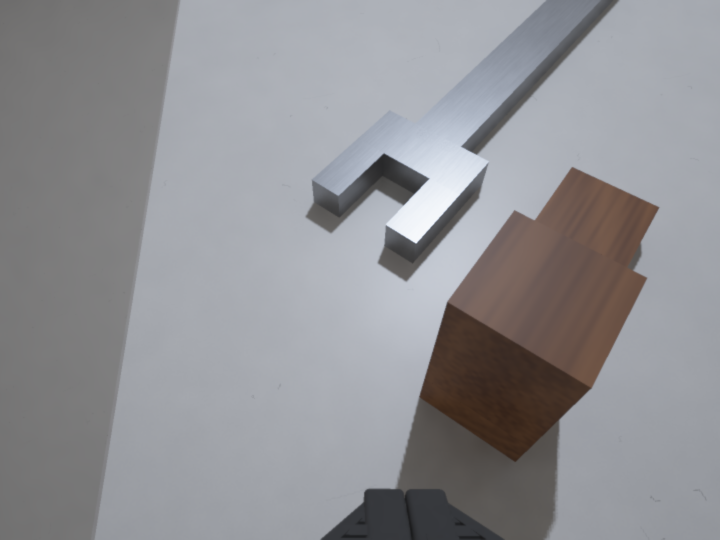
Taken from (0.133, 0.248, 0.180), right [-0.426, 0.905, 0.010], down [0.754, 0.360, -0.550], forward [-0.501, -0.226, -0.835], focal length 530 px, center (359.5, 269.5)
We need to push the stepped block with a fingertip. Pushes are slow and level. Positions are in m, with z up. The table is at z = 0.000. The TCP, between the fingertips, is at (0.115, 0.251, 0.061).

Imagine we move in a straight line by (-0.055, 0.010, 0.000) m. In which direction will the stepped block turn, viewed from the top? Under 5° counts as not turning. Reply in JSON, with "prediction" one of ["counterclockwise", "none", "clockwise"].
{"prediction": "none"}

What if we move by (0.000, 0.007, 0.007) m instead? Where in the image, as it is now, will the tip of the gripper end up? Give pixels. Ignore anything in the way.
(440, 538)
